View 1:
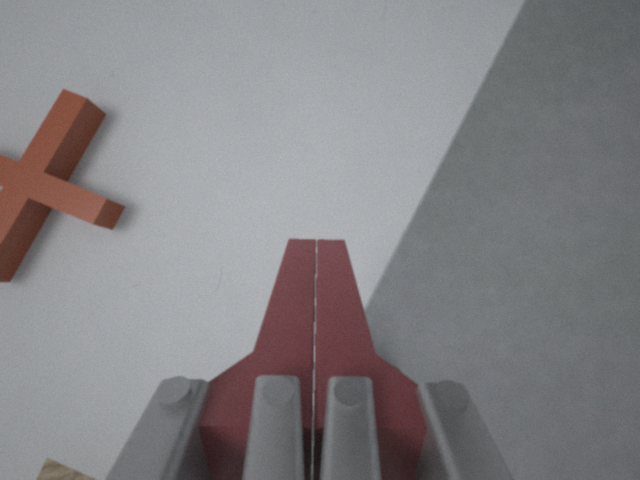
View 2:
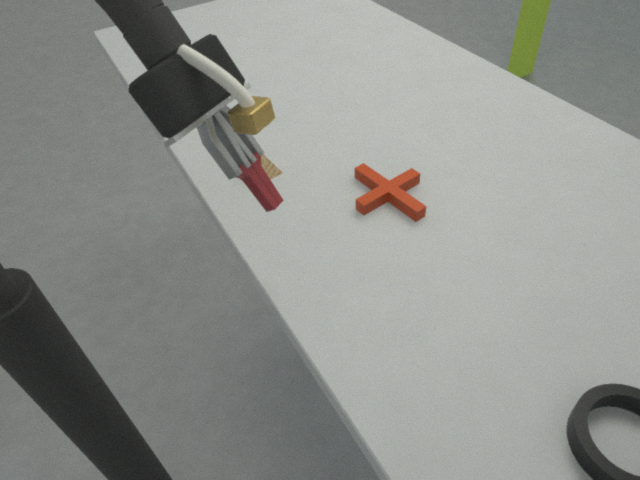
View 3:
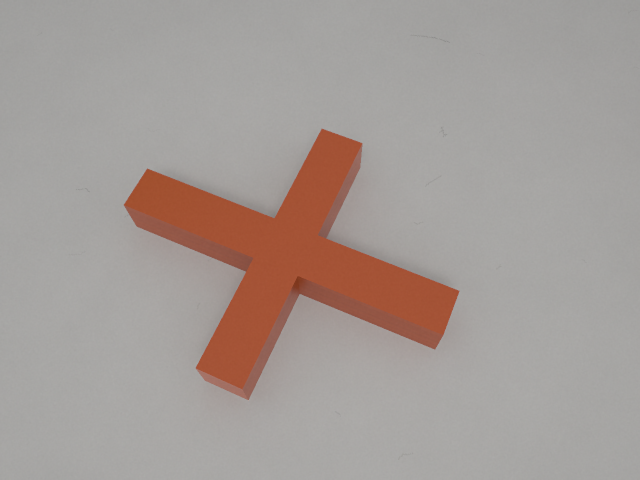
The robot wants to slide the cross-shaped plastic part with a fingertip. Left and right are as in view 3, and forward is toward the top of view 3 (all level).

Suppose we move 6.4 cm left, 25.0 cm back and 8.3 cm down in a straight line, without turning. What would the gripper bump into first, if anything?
Nothing
